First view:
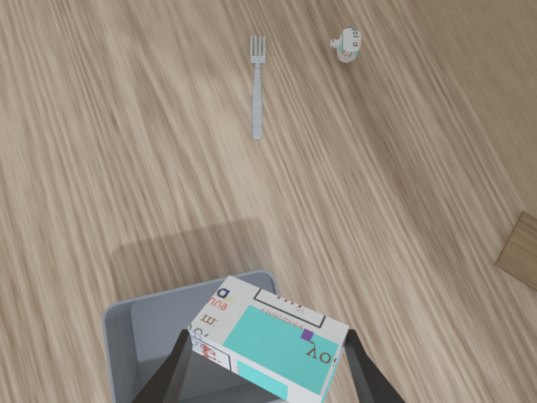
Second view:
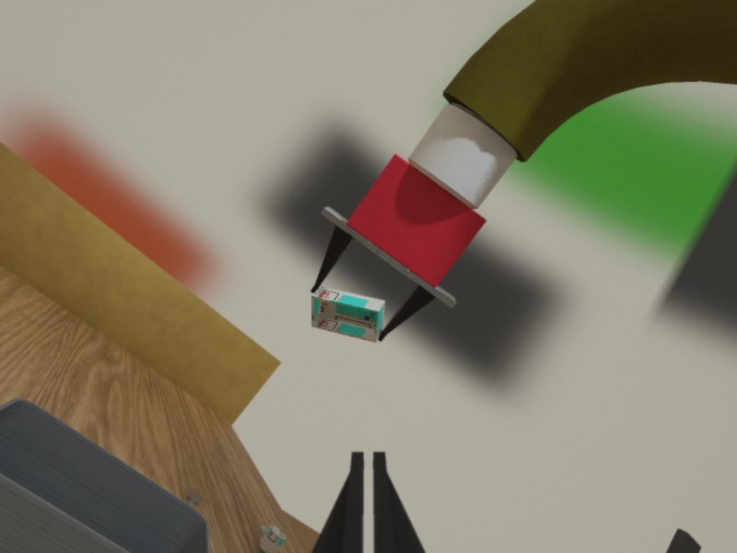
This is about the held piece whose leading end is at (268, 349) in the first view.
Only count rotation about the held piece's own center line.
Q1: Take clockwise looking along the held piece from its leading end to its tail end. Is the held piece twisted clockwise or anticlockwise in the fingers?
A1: Anticlockwise

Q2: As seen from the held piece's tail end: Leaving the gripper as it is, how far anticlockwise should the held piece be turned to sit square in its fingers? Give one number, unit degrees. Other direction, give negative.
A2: 28

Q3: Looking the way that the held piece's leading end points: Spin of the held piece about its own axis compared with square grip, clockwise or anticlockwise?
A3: Clockwise
